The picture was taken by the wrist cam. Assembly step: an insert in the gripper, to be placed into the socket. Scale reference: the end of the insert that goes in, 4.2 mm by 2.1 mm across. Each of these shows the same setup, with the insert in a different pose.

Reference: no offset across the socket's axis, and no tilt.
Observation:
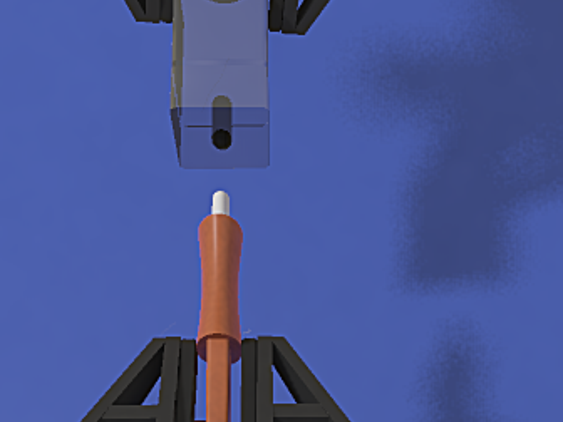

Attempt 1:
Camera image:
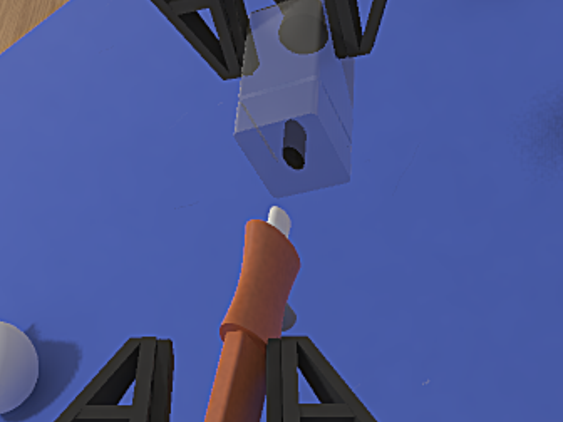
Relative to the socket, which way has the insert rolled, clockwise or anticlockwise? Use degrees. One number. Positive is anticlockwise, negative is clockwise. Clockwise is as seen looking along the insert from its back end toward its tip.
2.1
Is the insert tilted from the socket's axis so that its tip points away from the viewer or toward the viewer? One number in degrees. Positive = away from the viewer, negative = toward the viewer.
-0.6
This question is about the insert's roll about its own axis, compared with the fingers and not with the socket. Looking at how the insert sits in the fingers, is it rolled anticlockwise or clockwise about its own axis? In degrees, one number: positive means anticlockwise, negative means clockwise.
25.8
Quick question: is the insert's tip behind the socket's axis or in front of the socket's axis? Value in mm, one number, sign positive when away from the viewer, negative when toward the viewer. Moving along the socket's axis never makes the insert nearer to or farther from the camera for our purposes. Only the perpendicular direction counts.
-2.1
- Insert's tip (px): (280, 216)

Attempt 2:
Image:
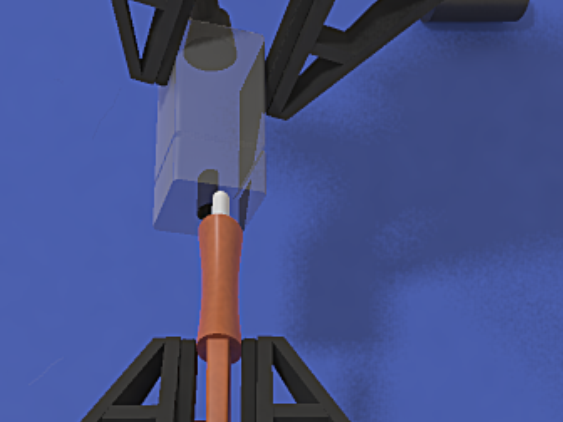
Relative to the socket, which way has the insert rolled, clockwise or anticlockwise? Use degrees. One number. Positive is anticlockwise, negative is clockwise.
17.8
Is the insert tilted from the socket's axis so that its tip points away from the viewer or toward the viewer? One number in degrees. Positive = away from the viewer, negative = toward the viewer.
0.0
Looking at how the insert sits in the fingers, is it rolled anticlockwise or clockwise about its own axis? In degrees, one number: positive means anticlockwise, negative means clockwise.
0.0
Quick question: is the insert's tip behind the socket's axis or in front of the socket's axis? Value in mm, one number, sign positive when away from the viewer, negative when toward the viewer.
-5.1
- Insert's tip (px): (221, 199)

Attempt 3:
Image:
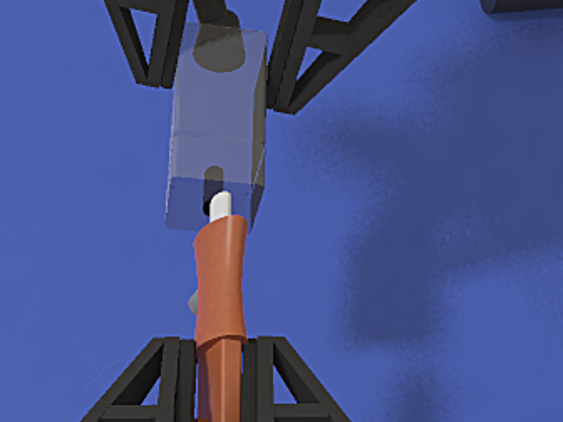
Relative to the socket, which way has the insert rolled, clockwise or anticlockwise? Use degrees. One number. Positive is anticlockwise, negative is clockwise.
-15.8
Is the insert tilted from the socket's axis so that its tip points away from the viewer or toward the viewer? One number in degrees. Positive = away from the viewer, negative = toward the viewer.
-0.8
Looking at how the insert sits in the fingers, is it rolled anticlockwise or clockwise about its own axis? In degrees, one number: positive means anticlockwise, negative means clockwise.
-25.1
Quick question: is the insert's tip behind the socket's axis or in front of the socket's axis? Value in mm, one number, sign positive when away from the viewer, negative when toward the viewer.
-7.1
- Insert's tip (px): (220, 199)

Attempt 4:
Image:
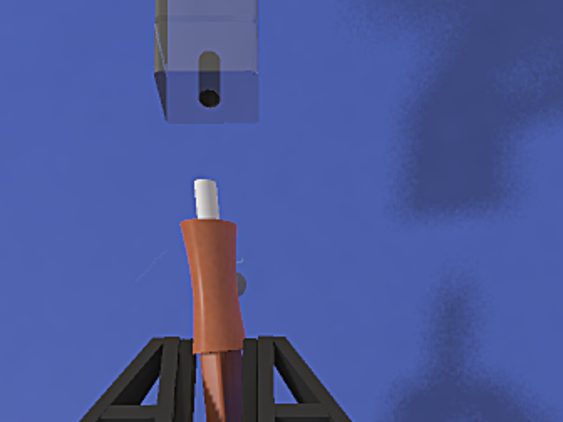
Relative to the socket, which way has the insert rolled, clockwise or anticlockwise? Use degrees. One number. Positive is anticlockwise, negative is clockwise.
19.2
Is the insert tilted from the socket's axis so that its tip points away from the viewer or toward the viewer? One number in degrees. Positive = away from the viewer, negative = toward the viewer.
-9.3
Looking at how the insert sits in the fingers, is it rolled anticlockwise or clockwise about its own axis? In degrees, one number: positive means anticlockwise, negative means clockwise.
18.7
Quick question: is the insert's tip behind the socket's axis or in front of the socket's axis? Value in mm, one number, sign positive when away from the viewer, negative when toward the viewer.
-1.7
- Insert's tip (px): (205, 182)

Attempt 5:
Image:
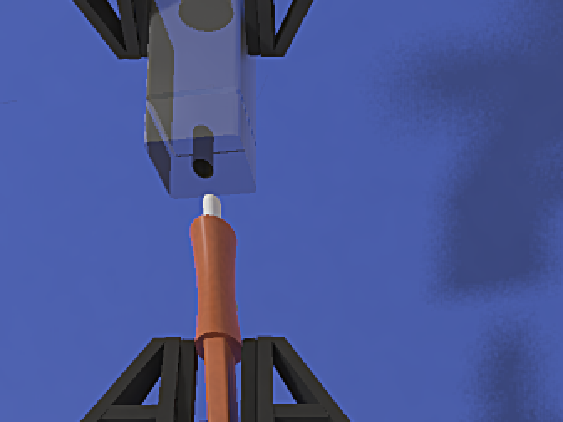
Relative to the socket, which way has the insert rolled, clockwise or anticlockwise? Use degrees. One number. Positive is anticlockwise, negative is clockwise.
-1.7
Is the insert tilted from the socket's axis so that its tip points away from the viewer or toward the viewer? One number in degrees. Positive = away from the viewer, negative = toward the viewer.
2.0
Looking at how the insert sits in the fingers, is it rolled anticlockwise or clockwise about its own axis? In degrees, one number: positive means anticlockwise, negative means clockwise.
7.0
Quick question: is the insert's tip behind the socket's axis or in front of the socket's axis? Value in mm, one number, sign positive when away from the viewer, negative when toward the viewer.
-1.2
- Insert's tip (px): (211, 202)

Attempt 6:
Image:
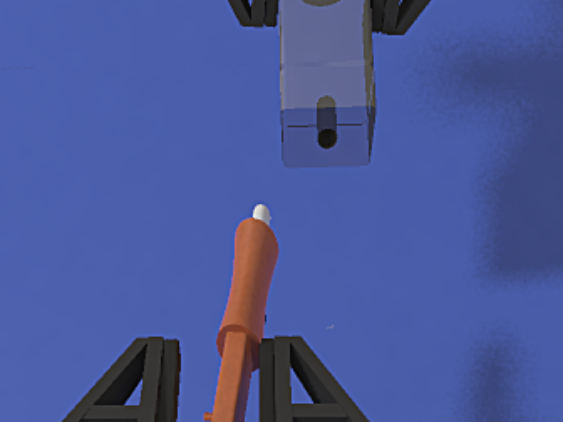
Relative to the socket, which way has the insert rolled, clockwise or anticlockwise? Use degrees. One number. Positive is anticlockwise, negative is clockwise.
2.1
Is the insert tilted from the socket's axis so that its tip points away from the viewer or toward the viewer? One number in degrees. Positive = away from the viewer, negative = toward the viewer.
10.2
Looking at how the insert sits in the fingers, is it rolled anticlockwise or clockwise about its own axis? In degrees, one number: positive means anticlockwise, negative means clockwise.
3.6
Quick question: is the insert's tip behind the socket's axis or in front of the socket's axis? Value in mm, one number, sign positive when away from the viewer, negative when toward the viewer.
0.0
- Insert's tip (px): (262, 214)
